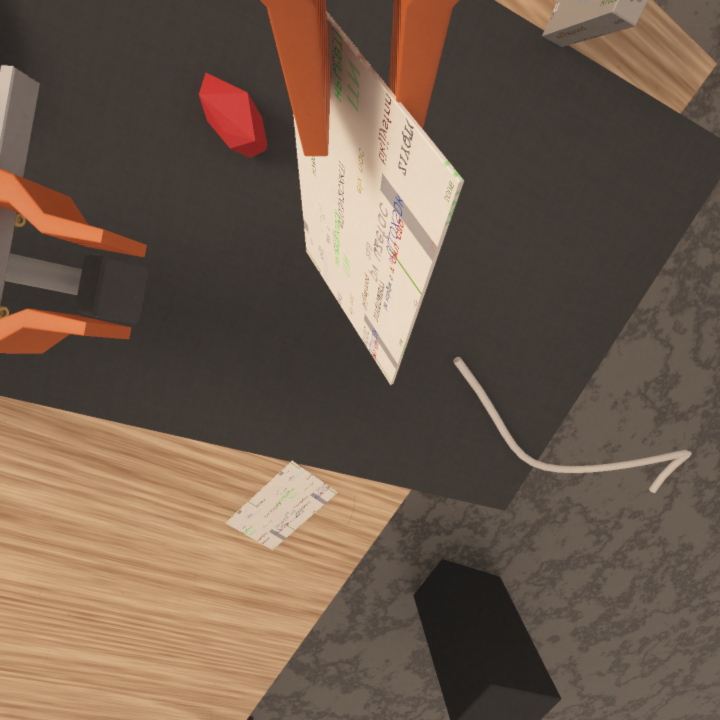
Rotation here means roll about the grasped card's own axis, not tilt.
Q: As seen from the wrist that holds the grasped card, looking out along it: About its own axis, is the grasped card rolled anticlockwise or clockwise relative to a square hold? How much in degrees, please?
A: 30° anticlockwise
